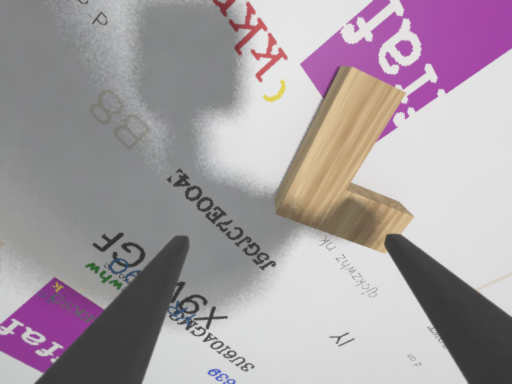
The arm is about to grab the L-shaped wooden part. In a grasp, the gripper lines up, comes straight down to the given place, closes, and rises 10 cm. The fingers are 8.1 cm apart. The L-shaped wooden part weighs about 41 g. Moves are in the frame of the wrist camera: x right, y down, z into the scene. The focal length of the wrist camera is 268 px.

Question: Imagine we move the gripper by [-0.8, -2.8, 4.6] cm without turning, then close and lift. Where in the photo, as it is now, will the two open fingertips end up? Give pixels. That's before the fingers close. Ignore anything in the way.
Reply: [194, 178] and [332, 177]

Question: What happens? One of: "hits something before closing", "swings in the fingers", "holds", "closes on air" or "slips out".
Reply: hits something before closing
